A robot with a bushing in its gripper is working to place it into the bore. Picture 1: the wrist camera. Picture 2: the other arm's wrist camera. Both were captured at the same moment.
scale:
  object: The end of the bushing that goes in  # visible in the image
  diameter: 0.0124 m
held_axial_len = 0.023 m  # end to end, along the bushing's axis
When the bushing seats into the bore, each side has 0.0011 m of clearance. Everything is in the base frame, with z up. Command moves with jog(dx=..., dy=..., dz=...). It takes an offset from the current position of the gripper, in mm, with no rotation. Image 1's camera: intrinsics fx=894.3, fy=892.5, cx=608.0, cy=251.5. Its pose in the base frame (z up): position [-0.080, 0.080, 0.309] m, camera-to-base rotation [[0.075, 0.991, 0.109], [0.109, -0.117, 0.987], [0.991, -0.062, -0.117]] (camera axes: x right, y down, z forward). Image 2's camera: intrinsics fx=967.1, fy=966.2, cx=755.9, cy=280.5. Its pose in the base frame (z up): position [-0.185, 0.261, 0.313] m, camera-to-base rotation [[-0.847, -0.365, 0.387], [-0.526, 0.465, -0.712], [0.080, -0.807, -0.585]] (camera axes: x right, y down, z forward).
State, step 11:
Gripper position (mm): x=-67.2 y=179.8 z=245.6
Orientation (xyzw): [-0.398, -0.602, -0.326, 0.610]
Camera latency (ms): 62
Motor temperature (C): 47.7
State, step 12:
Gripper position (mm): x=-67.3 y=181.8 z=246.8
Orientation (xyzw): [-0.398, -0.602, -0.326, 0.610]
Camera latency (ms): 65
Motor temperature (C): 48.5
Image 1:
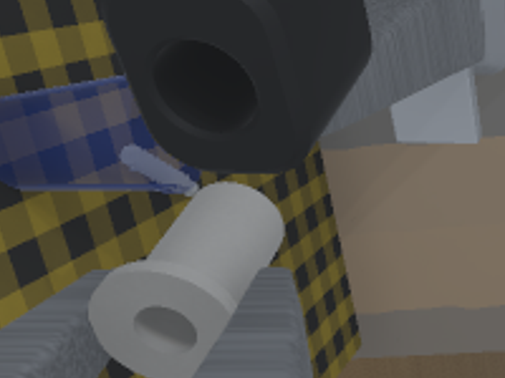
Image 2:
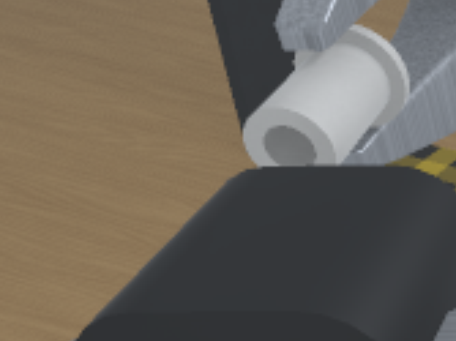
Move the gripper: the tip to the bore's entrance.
jog(dx=-18.2, dy=6.1, dz=-6.2)
